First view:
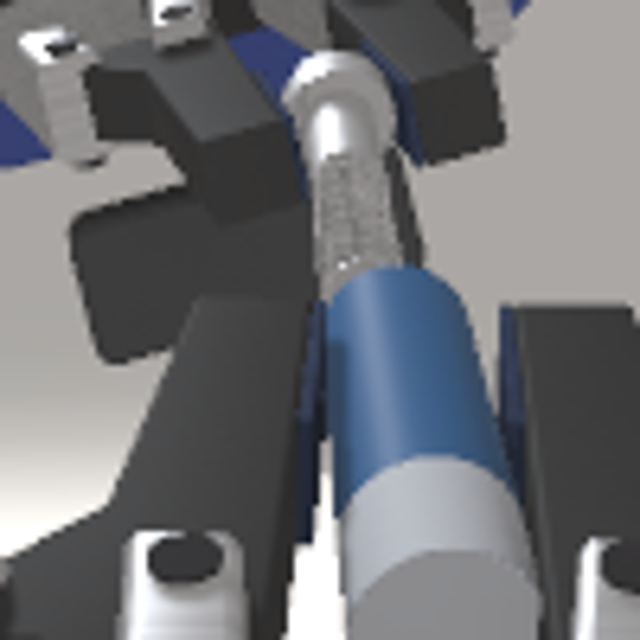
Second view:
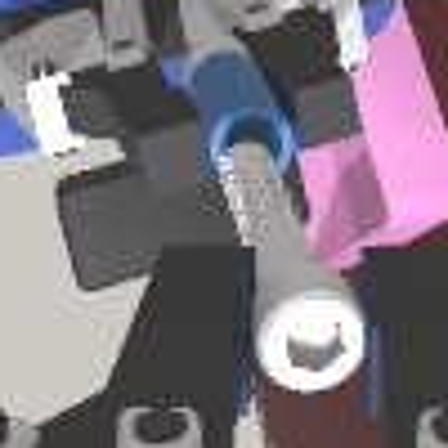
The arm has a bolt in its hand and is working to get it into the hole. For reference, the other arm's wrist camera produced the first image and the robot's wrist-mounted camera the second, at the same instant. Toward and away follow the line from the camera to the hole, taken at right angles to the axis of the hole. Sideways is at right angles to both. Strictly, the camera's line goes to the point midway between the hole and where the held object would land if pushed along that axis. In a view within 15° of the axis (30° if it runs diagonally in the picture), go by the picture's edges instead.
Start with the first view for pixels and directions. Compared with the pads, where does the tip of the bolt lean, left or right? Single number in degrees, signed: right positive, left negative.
-12
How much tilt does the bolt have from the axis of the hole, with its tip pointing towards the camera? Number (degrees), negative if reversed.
-2
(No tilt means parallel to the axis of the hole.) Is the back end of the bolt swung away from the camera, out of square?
No
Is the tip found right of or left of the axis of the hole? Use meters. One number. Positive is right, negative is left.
-0.0022
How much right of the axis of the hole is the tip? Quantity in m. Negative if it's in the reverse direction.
-0.0022
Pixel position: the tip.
(364, 299)
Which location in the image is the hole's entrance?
(395, 335)
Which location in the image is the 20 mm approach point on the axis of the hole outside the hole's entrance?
(379, 238)
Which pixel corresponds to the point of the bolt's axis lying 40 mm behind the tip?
(341, 128)
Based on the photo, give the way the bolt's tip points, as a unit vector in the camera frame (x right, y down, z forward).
[0.07, 0.26, -0.96]
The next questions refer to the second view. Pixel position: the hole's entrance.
(252, 145)
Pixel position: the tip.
(245, 165)
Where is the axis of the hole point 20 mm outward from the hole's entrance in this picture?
(275, 197)
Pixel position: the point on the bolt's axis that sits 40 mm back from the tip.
(299, 304)
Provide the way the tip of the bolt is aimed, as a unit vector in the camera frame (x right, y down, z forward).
[-0.17, -0.25, 0.95]
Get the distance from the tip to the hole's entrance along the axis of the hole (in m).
0.0077 m
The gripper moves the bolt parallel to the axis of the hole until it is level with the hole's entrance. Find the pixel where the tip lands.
(238, 147)
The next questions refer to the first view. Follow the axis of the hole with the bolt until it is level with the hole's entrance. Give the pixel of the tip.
(370, 339)
